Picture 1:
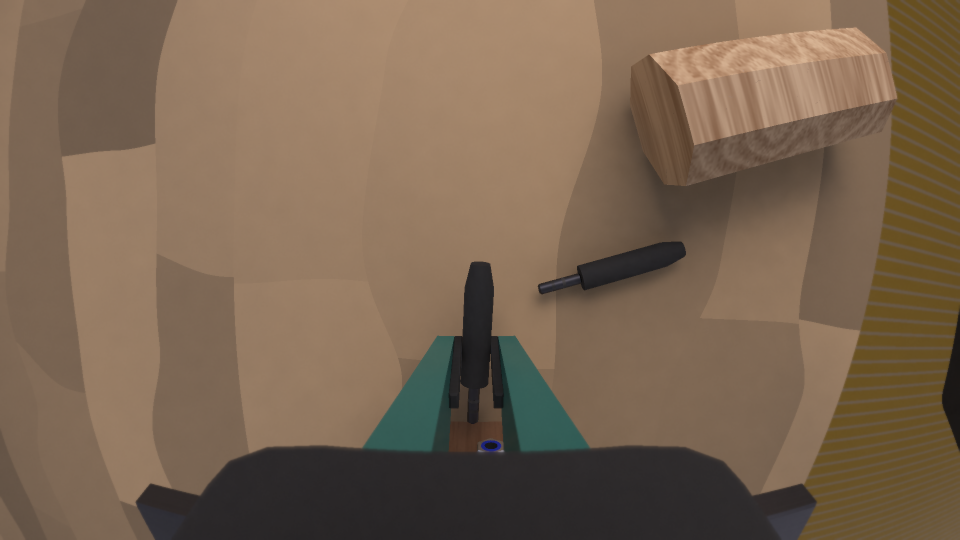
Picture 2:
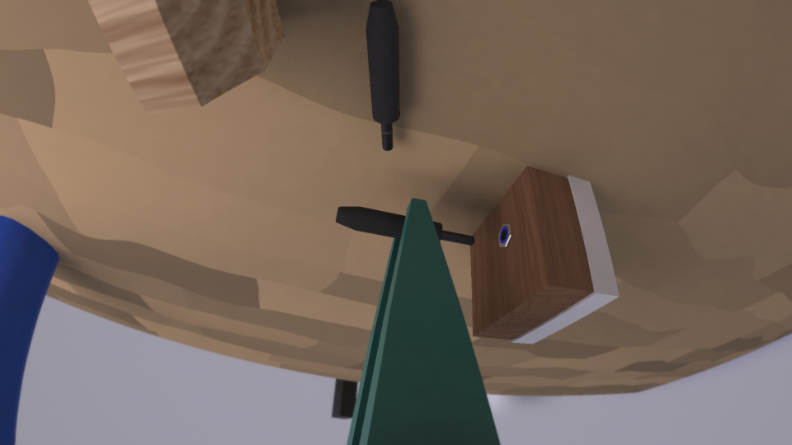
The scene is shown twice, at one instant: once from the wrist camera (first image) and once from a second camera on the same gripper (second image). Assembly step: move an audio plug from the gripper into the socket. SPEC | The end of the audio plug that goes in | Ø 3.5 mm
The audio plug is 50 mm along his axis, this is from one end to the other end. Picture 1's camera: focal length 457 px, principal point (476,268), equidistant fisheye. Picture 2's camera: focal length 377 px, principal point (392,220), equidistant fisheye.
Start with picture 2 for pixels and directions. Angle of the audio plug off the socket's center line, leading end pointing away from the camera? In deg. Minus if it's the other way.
3
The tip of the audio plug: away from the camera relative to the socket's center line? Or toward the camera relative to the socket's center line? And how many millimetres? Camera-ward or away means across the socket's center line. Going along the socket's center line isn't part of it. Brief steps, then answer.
Picture 2: leading end at (473,241), socket at (503,234)
Picture 1: leading end at (472,421), socket at (491,445)
Let g be the gap along the axis, d the offset away from picture 2's camera, and s the offset downward in picture 2
s ≈ 4.4 mm
In picture 2 it looks 10.7 mm out along the axis: 0.89 g + 0.45 d - 0.01 s = 10.7
In picture 1 it looks -5.9 mm across the axis (right is positive): -0.84 d - 0.54 s = -5.9
Solving: g = 10.0 mm, d = 4.2 mm
=> away, 4.2 mm
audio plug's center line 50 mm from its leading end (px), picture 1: (480,264)
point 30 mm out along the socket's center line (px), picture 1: (492,361)
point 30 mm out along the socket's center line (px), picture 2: (426,219)
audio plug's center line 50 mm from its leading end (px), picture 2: (337,214)
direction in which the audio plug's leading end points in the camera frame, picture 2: [0.96, 0.19, 0.22]
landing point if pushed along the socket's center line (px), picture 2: (496,245)
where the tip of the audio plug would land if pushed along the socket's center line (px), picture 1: (472,447)
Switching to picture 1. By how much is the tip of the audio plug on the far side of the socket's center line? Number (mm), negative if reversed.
-1.3
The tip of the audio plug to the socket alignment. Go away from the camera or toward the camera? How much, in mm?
away, 1.3 mm
